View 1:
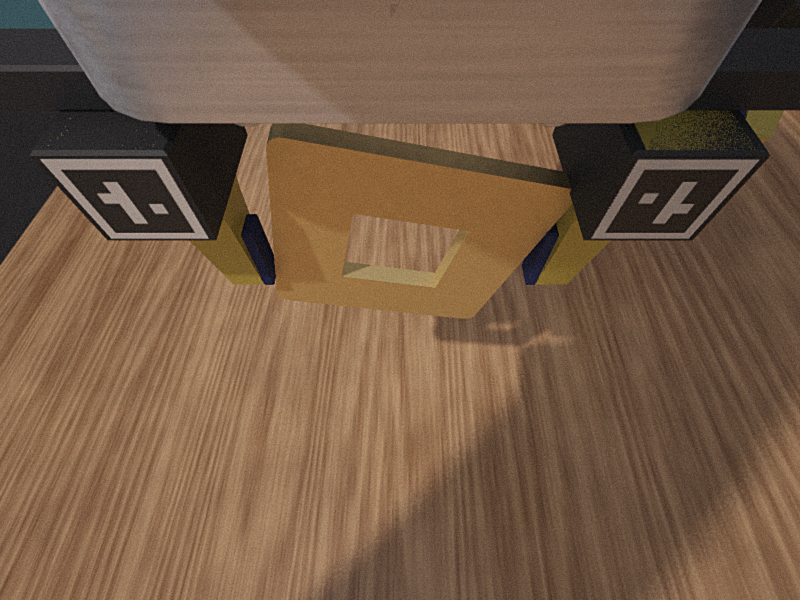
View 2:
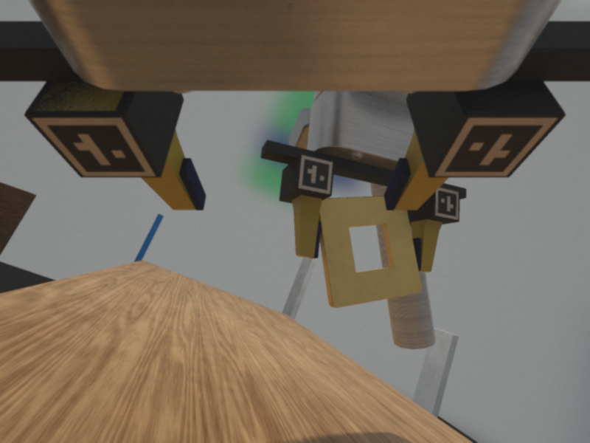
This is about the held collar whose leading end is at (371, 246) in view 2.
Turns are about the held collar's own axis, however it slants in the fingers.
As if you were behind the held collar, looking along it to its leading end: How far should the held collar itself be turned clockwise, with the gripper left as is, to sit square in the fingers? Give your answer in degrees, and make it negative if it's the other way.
-13
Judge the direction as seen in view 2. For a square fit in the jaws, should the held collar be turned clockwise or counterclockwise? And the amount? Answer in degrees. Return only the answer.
Clockwise, 13°
